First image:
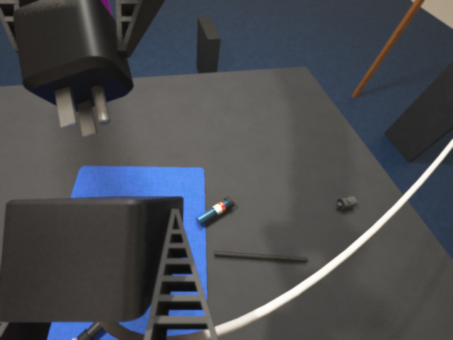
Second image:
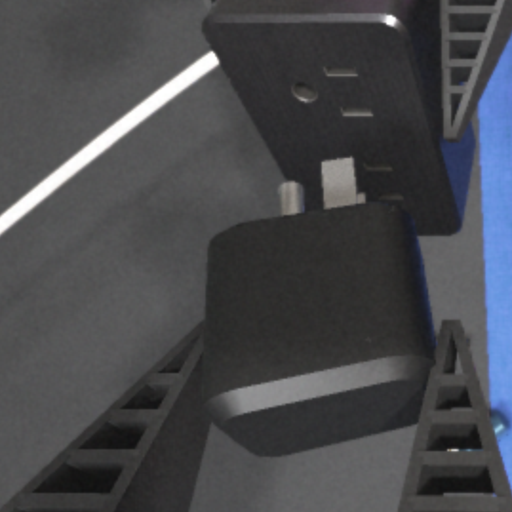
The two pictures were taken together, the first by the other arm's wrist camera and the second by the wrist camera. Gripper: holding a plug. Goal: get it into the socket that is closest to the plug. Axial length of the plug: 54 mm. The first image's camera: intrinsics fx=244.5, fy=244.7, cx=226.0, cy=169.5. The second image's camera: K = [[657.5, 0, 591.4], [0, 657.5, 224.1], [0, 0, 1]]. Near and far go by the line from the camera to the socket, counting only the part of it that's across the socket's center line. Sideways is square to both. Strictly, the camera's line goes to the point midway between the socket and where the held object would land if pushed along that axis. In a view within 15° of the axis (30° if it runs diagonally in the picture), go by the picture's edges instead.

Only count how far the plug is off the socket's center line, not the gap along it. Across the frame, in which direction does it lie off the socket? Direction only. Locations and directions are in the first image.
left

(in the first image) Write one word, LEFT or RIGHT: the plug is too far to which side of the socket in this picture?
LEFT

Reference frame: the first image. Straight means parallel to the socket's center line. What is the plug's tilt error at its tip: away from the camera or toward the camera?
The tip is off by 13° toward the camera.

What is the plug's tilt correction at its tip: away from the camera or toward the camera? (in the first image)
The tip needs 13° away from the camera.

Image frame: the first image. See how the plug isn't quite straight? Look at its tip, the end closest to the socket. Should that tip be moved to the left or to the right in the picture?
Left

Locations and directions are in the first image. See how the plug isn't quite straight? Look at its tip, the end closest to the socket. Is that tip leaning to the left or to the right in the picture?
Right
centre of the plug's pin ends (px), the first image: (91, 127)
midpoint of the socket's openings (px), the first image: (102, 198)
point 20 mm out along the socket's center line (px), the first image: (104, 150)
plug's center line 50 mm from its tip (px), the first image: (72, 27)
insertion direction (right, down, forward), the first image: [0.00, 1.00, -0.09]
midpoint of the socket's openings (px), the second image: (328, 92)
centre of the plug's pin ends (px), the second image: (319, 182)
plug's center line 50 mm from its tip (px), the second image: (334, 399)
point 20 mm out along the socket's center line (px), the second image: (305, 150)
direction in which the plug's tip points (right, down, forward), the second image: [-0.27, -0.81, 0.52]
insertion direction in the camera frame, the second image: [0.01, -0.79, 0.62]
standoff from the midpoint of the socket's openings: 29.8 mm
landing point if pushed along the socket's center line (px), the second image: (351, 92)
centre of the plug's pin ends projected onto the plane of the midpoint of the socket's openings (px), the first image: (88, 198)
